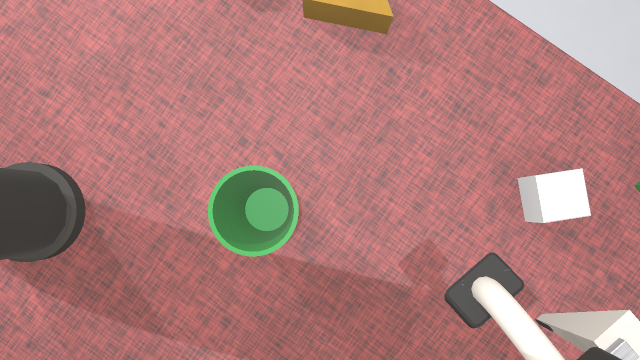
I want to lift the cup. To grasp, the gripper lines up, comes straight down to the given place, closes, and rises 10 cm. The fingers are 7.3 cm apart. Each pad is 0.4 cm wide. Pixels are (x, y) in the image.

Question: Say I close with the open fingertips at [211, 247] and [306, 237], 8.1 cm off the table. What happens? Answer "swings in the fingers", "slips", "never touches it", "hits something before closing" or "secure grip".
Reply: slips
